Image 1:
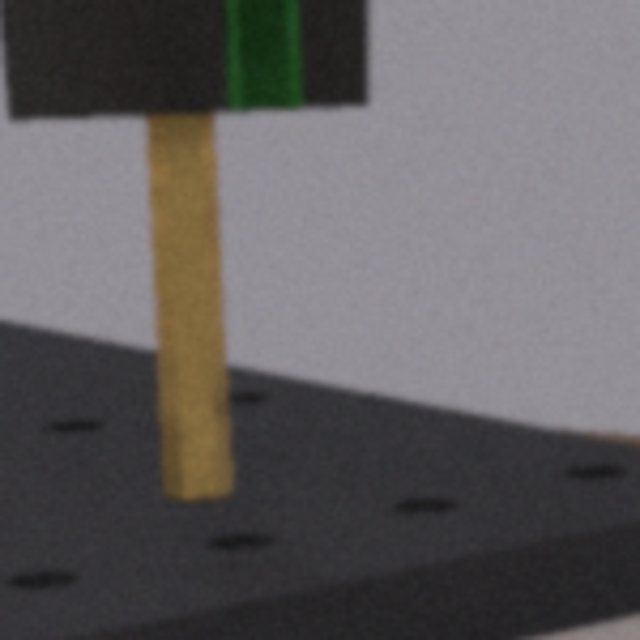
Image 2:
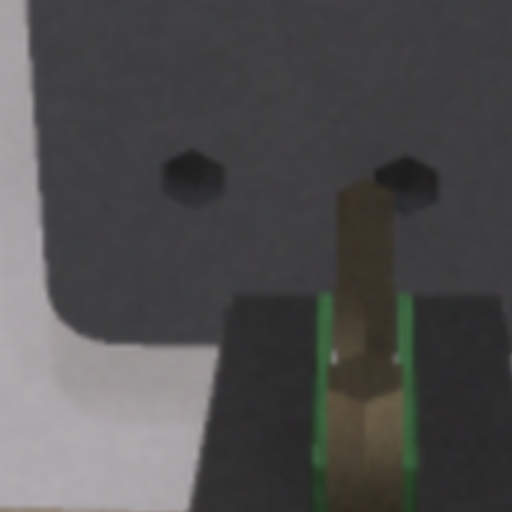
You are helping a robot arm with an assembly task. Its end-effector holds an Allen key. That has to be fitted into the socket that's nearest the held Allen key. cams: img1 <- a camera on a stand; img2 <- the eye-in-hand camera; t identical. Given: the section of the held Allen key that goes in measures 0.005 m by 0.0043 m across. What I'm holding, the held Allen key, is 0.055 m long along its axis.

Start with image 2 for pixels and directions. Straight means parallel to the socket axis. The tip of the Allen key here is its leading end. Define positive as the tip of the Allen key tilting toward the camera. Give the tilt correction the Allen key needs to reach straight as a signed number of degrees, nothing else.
5.3
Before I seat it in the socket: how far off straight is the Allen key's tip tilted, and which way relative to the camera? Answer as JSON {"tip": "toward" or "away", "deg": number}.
{"tip": "away", "deg": 5.3}
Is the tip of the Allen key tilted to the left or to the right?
The tip is tilted to the left.
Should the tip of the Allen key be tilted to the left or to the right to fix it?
The tip should be tilted to the right.
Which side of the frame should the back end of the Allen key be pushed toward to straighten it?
Left
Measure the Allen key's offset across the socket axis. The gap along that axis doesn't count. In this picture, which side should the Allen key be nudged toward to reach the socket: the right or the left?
It should be nudged toward the right.
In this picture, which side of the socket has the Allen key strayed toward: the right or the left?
It has strayed toward the left.
